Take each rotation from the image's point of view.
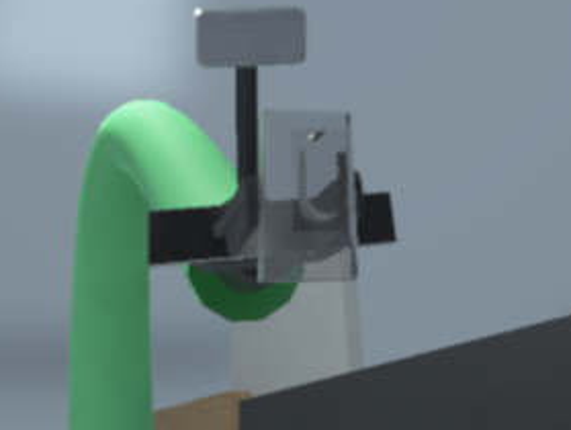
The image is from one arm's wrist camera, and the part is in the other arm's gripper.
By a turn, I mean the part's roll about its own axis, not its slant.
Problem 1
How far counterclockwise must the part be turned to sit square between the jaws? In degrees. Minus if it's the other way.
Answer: +5

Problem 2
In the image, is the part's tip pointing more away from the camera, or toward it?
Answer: Toward

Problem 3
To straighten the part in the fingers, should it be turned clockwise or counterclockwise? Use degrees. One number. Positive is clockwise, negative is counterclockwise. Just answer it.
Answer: -5
